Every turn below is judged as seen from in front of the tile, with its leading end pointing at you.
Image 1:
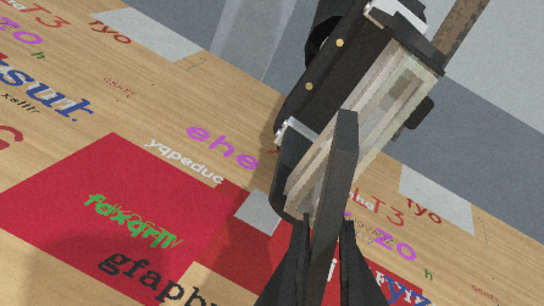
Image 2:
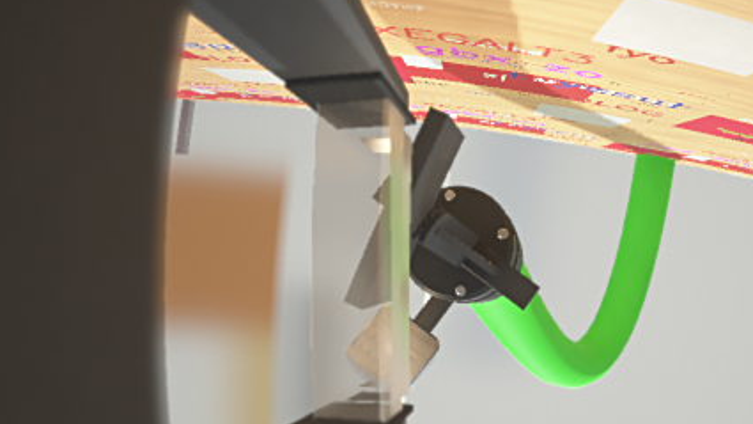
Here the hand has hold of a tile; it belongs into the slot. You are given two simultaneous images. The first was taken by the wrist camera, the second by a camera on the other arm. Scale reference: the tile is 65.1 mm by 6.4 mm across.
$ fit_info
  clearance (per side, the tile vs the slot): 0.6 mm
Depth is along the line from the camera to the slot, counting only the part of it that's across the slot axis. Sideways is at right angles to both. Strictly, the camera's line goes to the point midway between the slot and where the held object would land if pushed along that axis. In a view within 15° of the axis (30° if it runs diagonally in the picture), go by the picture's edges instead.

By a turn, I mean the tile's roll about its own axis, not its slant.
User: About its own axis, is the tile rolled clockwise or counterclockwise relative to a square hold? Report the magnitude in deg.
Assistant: Counterclockwise, 12°
